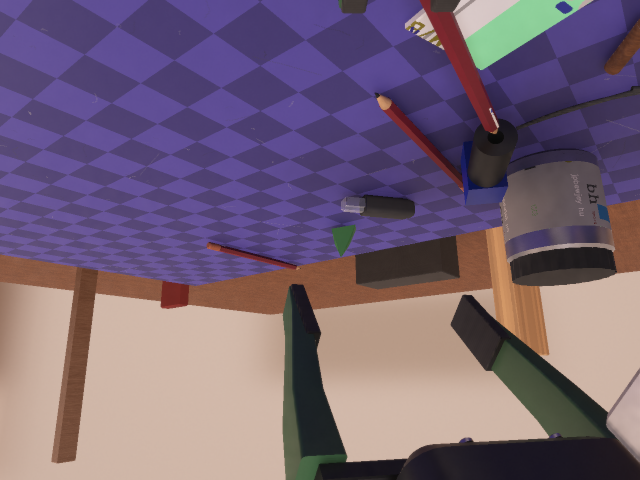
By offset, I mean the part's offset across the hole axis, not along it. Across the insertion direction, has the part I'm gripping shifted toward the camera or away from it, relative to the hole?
It has shifted away from the camera.
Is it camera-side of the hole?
No.
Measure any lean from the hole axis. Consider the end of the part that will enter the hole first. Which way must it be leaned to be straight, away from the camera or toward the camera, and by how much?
Toward the camera, 9°
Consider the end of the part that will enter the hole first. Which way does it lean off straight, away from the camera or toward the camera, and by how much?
Away from the camera, 9°
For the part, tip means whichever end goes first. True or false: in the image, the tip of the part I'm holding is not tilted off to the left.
True
